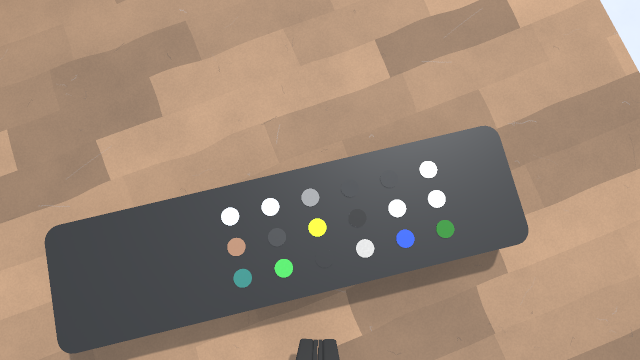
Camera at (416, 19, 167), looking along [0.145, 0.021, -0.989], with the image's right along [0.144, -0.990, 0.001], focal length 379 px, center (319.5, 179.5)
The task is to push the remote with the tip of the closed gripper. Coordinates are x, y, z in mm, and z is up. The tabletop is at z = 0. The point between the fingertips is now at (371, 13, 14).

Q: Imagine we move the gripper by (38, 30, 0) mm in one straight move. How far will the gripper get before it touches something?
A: About 16 mm

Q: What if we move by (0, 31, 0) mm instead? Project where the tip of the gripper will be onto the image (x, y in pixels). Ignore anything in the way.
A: (237, 343)

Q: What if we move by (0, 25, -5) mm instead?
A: (254, 342)

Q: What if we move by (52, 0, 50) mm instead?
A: (344, 212)
